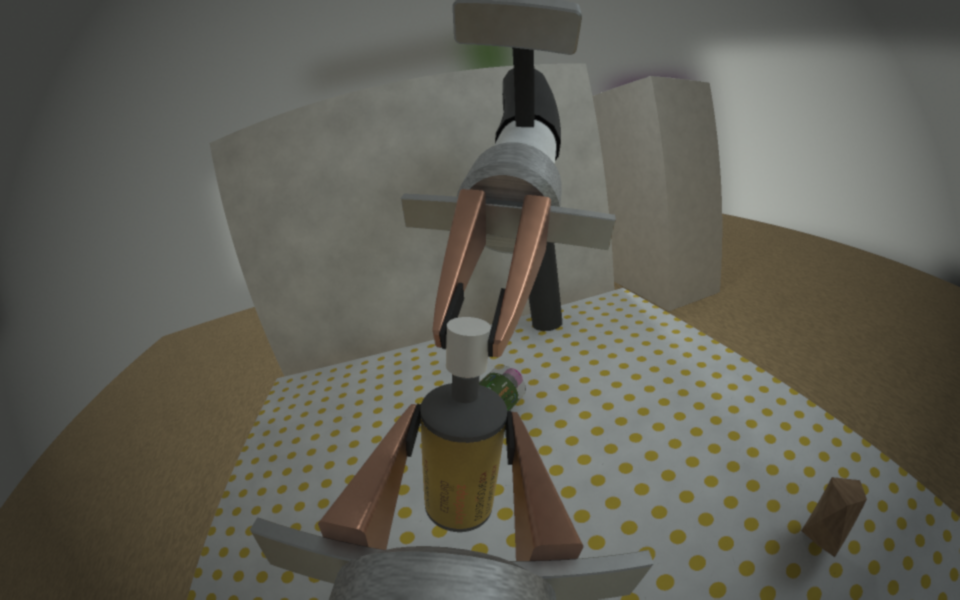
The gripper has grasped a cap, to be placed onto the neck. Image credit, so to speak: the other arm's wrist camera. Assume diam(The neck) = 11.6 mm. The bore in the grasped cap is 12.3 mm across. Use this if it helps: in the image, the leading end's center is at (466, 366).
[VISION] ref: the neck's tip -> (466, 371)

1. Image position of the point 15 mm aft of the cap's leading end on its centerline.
(468, 330)

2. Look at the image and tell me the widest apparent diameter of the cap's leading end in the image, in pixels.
41 px

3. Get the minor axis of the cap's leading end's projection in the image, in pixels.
22 px

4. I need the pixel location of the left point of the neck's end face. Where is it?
(452, 370)

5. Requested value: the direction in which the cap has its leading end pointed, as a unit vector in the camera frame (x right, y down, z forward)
[-0.07, 0.93, 0.36]

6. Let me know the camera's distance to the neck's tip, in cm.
14.8 cm

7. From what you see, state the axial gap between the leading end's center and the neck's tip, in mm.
11 mm

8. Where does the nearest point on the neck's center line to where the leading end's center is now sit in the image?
(467, 348)

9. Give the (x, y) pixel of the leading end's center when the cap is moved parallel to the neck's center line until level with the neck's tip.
(464, 390)

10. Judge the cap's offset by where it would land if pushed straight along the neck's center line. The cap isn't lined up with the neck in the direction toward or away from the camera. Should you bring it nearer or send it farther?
Farther

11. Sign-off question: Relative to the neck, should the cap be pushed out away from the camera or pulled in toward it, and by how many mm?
Out away from the camera, 14 mm

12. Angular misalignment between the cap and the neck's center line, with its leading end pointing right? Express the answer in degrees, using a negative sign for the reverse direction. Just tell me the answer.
0
